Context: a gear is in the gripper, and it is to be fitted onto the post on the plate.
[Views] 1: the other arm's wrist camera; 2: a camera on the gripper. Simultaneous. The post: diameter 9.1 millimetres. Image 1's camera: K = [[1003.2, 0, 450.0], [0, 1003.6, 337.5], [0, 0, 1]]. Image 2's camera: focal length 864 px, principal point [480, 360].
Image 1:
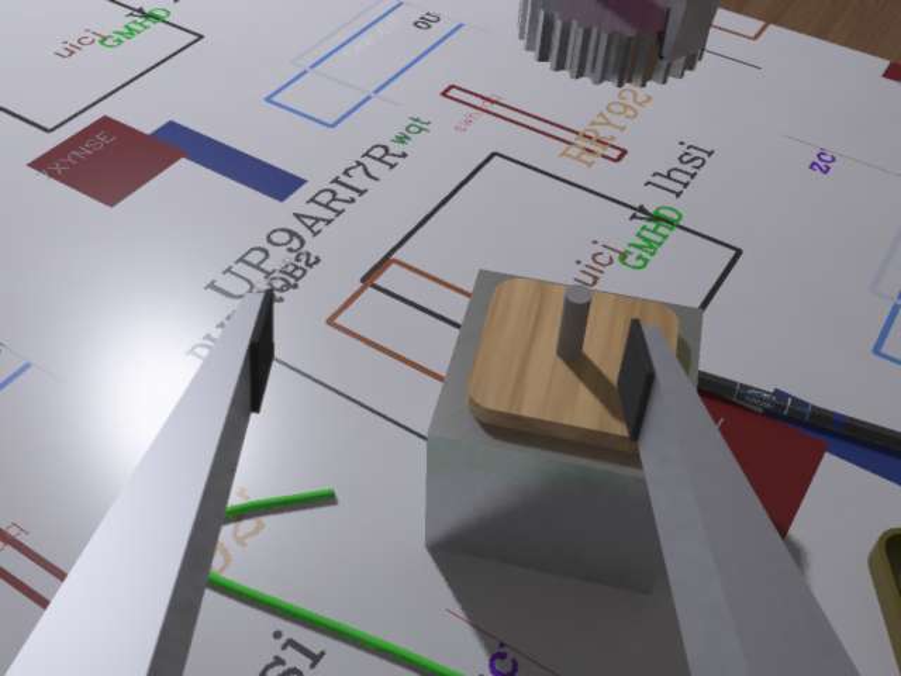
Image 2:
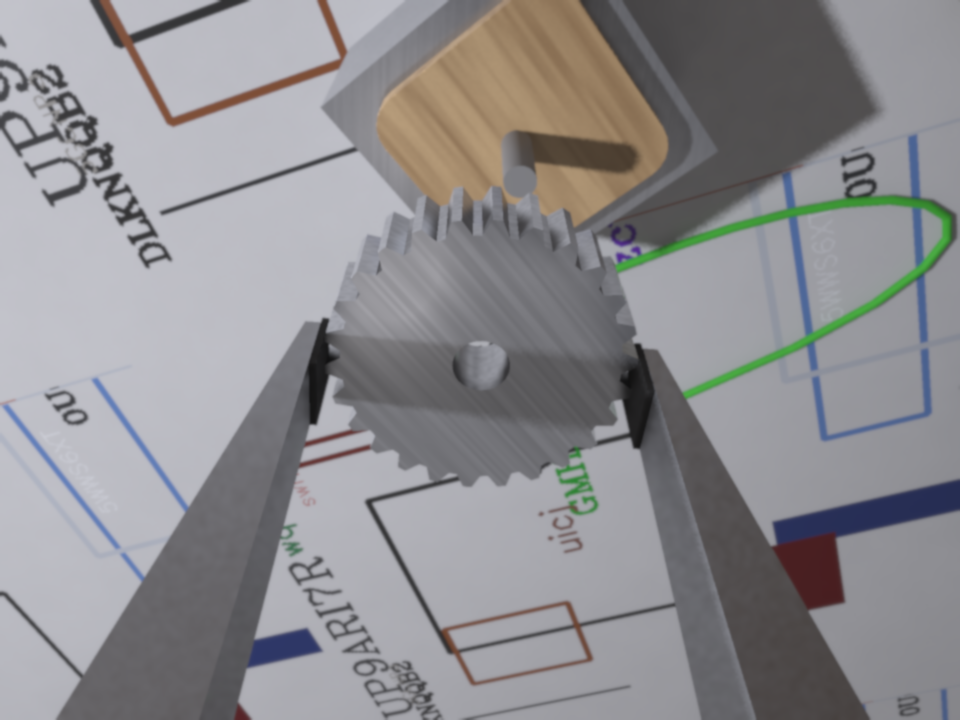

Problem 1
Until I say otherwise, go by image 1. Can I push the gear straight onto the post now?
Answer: No. Move the gear 3.1 mm right and 12.8 mm to the near side. Then guide it straight on.

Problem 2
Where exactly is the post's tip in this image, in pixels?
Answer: [578, 293]

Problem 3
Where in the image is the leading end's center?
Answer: [610, 37]

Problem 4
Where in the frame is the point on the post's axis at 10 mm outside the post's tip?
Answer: [582, 271]

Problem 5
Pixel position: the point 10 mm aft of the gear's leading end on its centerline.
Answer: [616, 4]

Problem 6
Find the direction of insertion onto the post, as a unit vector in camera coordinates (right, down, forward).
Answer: [-0.03, 0.69, 0.72]

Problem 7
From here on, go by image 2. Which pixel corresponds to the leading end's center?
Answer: [481, 323]

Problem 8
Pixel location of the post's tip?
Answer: [520, 182]

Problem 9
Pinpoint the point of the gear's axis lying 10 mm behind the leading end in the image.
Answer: [481, 352]

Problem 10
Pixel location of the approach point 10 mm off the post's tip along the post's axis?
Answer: [521, 196]

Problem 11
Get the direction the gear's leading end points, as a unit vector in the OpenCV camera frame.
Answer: [0.00, -0.52, 0.85]

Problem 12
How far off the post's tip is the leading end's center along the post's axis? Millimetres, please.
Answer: 85.8 mm

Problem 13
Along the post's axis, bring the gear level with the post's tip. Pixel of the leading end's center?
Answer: [480, 153]

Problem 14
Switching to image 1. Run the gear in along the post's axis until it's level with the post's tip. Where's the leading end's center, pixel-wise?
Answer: [573, 266]

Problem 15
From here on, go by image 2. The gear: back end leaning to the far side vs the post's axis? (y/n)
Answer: no
